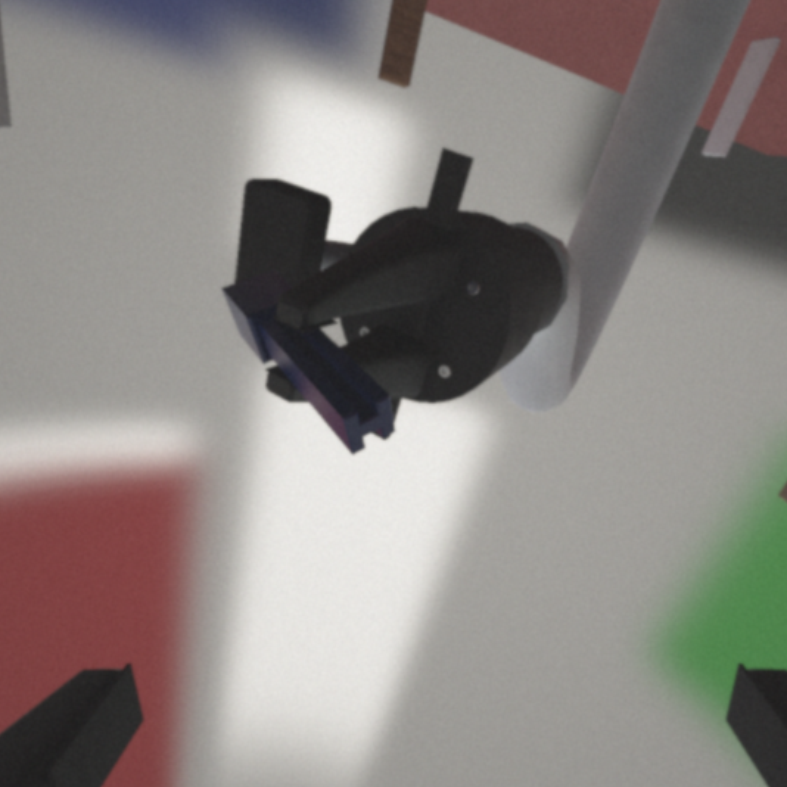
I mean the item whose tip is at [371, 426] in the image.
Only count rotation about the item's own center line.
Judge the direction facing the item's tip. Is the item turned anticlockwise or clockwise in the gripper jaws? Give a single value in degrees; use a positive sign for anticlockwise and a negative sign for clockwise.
+25
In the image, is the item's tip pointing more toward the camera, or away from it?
Toward
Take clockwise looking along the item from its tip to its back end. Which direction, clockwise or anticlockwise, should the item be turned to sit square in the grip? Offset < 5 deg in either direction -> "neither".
Clockwise
